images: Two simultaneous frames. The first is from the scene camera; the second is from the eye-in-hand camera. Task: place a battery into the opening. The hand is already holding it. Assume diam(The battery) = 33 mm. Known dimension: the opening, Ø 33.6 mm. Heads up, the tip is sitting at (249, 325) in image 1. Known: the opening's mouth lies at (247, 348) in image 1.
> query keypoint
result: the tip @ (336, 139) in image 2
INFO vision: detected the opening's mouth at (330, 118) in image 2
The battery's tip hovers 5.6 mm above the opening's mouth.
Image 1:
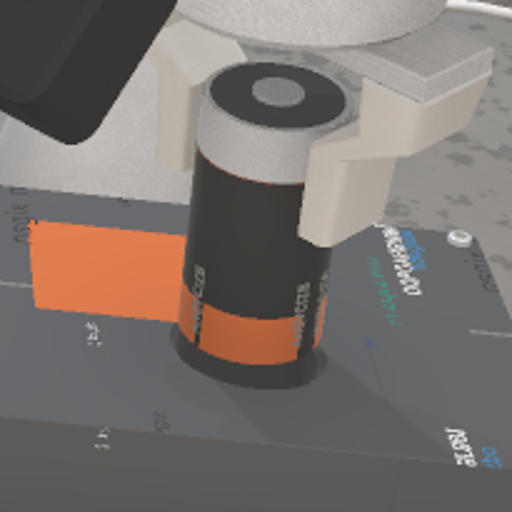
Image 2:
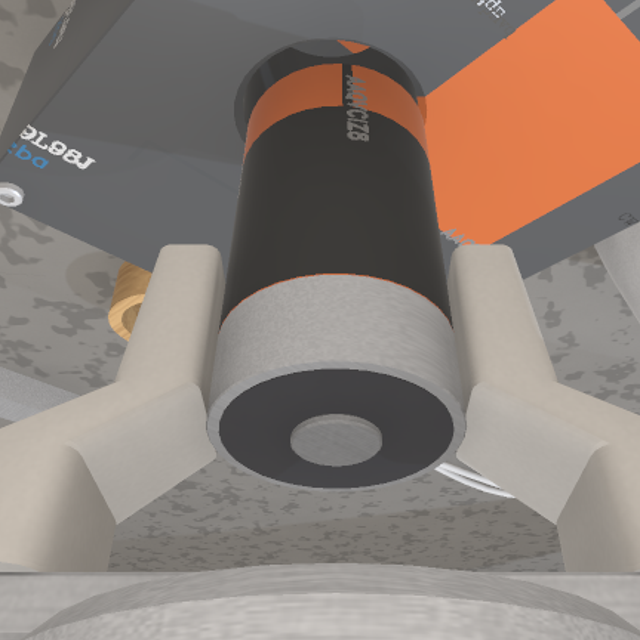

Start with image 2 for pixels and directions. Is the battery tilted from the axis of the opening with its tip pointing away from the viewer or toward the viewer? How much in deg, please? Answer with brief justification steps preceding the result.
If it were straight, the battery would be seen about 44° from end-on
It's seen about 38° from end-on
Its tail end leans 44 - 38 = 6° toward the viewer, so its tip points away from the viewer
So: away, 6 degrees
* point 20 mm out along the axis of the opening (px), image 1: (262, 273)
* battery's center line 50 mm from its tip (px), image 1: (272, 138)
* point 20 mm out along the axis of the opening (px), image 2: (330, 196)
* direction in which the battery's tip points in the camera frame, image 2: [0.00, -0.72, 0.70]
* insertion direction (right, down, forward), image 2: [0.00, -0.79, 0.62]
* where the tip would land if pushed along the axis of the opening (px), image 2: (336, 119)
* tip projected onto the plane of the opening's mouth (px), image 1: (244, 346)

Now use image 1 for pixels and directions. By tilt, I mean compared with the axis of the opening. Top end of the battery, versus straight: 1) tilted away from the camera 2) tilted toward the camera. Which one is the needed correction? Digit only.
1

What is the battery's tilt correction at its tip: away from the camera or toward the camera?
The tip needs 5° toward the camera.
